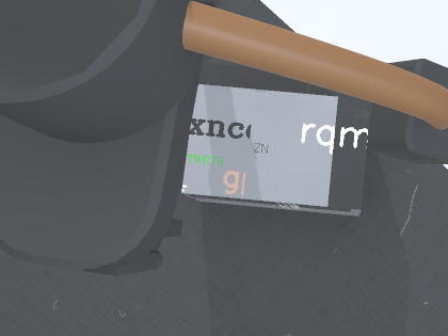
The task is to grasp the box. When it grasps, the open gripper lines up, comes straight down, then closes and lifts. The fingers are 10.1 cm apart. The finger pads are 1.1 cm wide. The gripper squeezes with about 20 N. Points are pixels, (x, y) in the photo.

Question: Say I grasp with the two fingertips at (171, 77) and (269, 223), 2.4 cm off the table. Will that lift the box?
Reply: No.
